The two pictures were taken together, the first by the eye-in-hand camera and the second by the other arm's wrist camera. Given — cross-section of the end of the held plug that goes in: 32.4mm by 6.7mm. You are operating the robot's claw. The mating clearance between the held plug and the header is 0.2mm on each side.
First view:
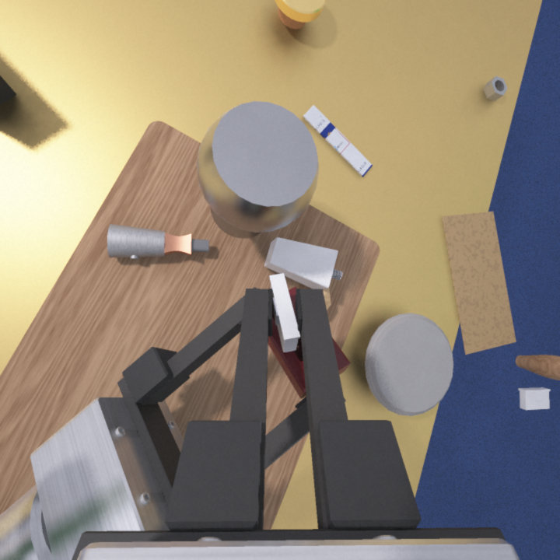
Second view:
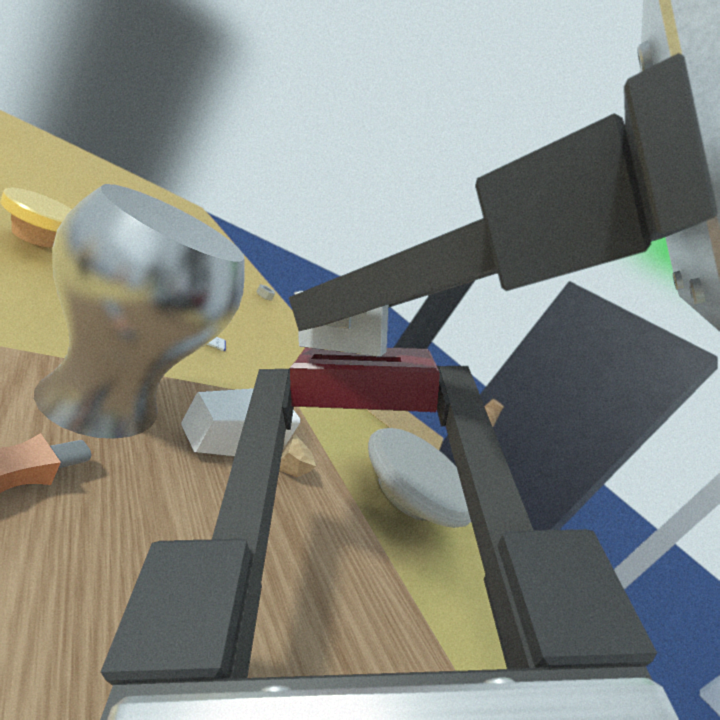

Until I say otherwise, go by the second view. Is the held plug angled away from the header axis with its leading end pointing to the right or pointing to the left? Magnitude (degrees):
0.0 degrees

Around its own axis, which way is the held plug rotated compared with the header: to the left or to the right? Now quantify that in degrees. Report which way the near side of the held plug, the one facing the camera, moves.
left, 18.6 degrees

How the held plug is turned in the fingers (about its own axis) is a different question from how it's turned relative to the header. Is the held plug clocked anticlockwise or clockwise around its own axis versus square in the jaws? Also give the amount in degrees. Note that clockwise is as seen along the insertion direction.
anticlockwise, 11.8 degrees

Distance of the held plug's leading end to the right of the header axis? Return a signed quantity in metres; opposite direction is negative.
-0.005

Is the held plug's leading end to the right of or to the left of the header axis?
left

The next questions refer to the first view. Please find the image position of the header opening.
(289, 332)

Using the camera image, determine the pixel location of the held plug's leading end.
(282, 322)

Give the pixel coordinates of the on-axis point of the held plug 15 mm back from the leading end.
(283, 309)

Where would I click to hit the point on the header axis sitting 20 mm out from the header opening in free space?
(291, 315)

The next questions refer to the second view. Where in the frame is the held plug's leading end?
(341, 349)

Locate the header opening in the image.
(356, 358)

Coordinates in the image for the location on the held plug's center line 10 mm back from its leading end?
(341, 322)

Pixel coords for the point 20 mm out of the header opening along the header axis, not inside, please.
(357, 303)

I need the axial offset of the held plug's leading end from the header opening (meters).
0.003 m

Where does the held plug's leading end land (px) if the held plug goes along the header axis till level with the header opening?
(341, 358)

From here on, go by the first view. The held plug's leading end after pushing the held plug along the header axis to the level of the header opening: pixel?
(282, 324)

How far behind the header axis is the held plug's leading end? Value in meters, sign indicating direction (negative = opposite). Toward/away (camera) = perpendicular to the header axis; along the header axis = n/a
0.004

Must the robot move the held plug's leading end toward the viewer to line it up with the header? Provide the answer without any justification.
yes
